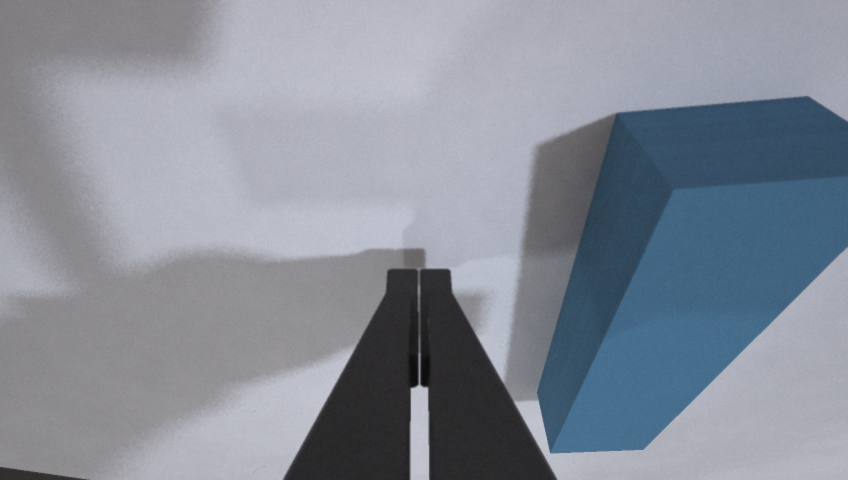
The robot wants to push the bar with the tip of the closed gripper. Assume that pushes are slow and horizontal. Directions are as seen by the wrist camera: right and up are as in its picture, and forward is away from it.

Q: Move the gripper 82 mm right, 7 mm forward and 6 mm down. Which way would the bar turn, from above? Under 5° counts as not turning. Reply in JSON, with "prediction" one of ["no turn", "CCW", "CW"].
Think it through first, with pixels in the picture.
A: The push goes from [419, 286] to [732, 304].
In the picture, it goes mostly right.
The center of mass is at [634, 336]. Projected to the push's height, it's at [630, 328].
The push's line passes above the center of mass.
Pushing right, above the center of mass, turns it clockwise.
Answer: {"prediction": "CW"}
